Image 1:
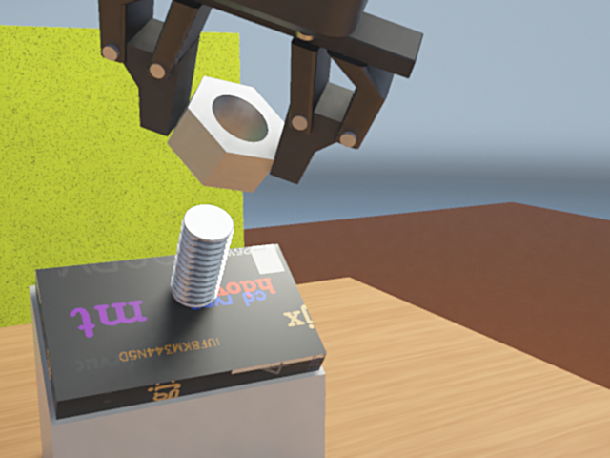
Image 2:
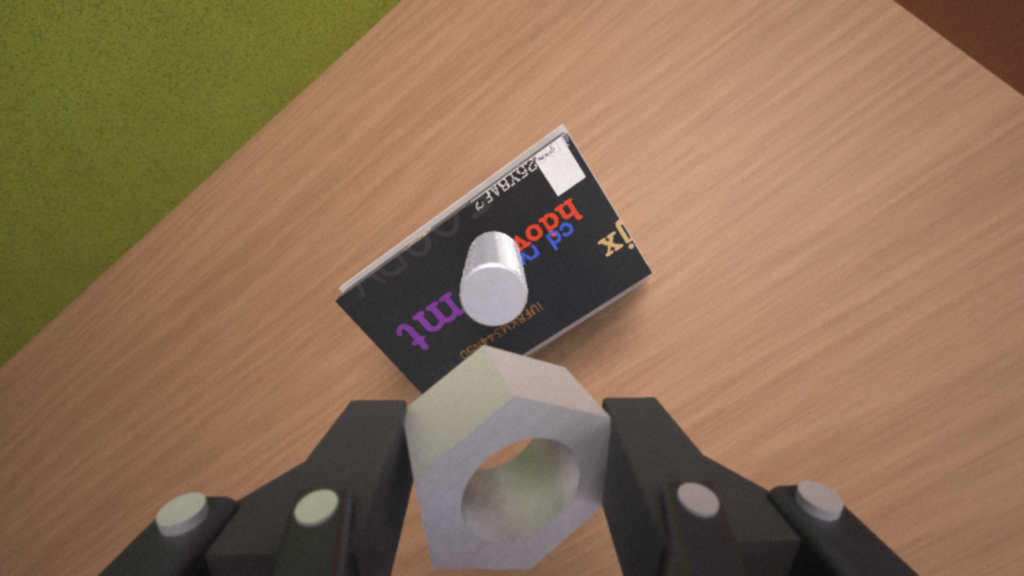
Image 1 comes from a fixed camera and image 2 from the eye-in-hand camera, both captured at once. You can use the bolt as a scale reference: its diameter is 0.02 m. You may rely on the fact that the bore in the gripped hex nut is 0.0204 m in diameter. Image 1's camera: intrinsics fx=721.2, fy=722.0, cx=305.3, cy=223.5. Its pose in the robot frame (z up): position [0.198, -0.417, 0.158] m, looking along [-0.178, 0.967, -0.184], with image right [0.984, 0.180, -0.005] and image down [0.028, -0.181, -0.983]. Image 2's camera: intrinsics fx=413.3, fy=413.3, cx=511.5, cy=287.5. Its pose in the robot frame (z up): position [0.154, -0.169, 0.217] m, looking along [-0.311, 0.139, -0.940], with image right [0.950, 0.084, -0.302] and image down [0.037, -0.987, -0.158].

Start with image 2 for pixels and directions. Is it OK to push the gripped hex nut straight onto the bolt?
No. Swing the gripped hex nut's rear end 17 degrees left, pivoting on its leading end. Shift the gripped hex nut 10.8 mm toward the camera. Then guide it straight on.
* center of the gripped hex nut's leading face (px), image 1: (217, 152)
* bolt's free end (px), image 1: (208, 221)
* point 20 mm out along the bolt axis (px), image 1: (217, 183)
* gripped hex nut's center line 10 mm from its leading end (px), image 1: (230, 132)
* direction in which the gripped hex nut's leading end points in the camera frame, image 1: [-0.52, 0.58, 0.63]
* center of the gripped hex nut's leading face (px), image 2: (492, 426)
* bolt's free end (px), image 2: (493, 296)
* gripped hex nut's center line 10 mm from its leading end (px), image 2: (508, 461)
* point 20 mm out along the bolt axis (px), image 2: (493, 327)
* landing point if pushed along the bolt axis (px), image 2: (493, 330)
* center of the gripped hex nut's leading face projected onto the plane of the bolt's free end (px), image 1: (198, 239)
